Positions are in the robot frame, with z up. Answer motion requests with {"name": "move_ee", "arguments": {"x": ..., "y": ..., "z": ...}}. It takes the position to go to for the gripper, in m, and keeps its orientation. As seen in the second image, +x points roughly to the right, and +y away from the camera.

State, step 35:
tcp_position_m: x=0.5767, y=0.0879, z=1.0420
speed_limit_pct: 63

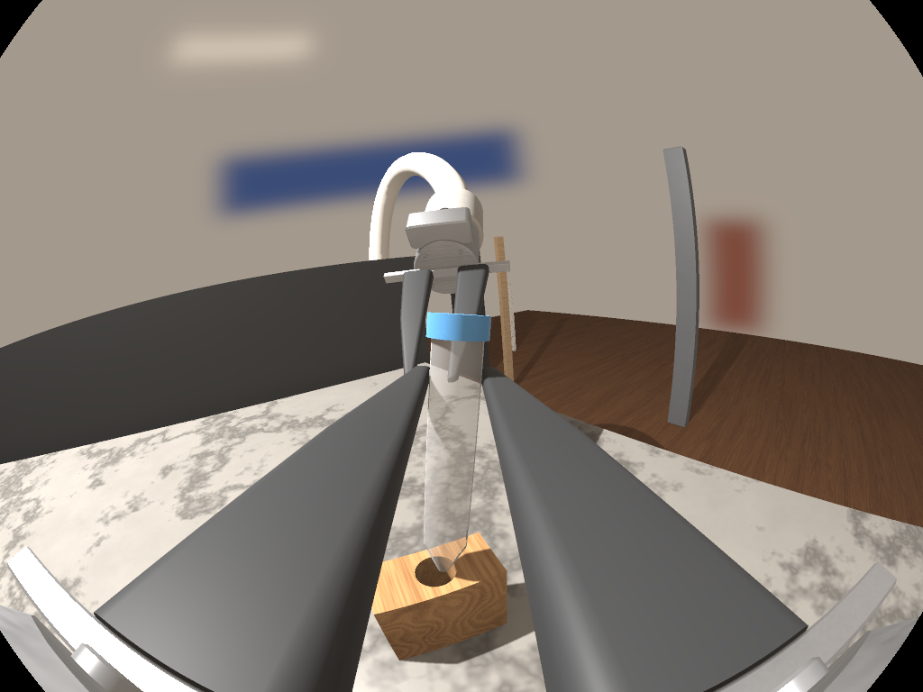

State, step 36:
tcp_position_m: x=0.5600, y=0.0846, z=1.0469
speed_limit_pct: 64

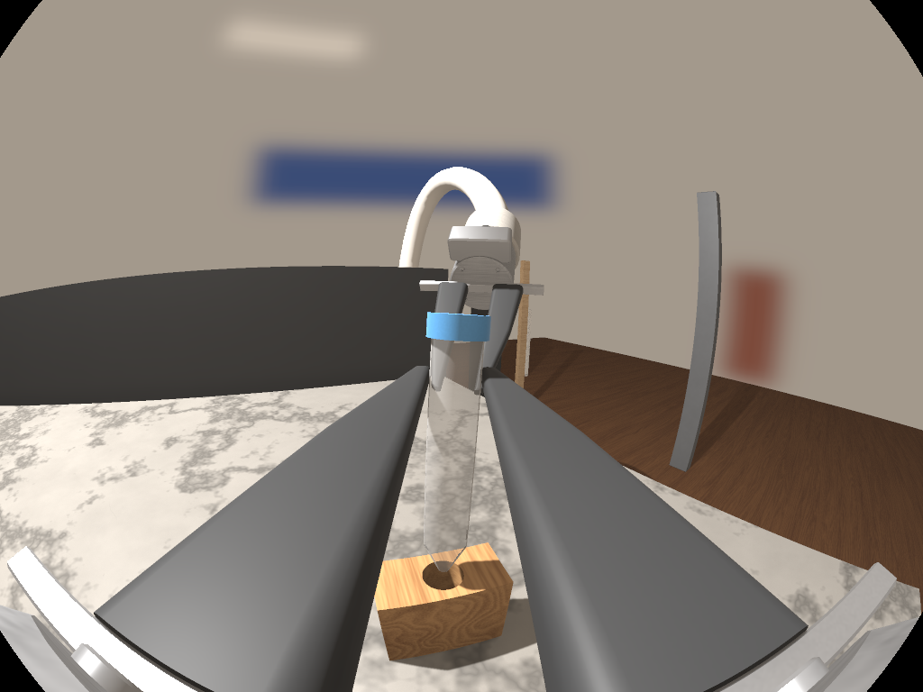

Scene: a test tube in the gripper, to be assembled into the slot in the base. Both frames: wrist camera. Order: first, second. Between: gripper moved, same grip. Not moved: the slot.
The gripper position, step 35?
x=0.5767, y=0.0879, z=1.0420
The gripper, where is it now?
x=0.5600, y=0.0846, z=1.0469
